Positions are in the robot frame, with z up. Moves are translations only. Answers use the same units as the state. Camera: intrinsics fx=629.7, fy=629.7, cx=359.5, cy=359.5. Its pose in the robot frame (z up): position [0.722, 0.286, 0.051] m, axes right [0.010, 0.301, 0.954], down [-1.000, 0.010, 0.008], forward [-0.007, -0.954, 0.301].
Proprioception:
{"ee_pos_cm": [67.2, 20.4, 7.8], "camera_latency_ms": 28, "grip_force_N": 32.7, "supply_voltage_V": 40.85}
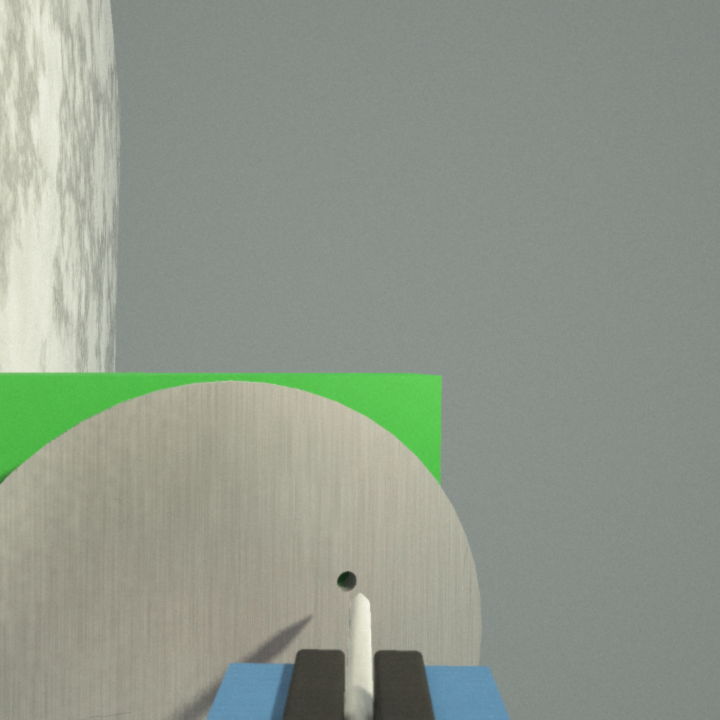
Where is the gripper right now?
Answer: [67.2, 20.4, 7.8]
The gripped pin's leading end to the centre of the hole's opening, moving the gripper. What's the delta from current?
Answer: [-0.1, -1.0, 0.0]
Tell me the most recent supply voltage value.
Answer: 40.85 V
